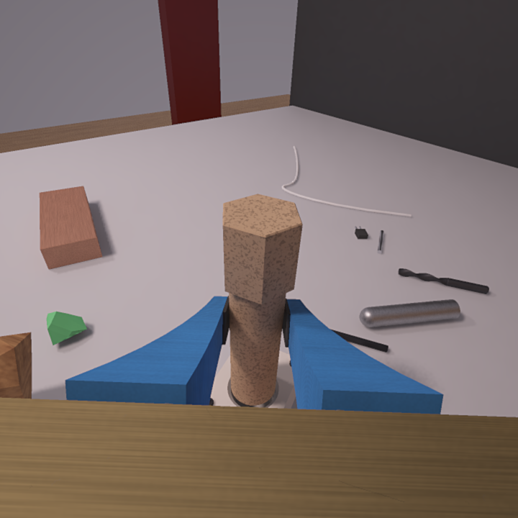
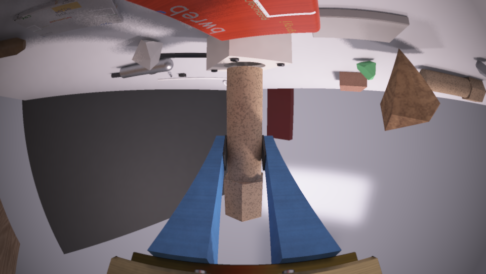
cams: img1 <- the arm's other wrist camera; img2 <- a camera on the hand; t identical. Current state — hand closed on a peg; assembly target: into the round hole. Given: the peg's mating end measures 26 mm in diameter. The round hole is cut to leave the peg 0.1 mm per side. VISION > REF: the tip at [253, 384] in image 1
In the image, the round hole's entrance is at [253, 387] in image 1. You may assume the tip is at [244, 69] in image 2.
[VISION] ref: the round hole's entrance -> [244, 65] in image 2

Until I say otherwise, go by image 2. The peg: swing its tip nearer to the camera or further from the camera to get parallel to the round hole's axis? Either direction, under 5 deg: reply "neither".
neither

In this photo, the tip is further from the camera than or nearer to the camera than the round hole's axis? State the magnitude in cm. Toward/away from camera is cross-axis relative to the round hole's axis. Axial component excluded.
0.00 cm
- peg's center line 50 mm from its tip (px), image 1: [255, 325]
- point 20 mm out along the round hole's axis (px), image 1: [254, 366]
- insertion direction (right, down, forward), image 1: [-0.03, 0.80, 0.59]
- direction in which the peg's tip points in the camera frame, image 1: [-0.04, 0.80, 0.59]
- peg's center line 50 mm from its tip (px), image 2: [244, 137]
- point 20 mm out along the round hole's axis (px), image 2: [244, 92]
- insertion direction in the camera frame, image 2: [0.00, -0.98, -0.19]
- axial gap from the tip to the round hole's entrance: 0.26 cm
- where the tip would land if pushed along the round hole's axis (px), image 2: [244, 65]
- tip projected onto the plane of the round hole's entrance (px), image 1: [253, 387]
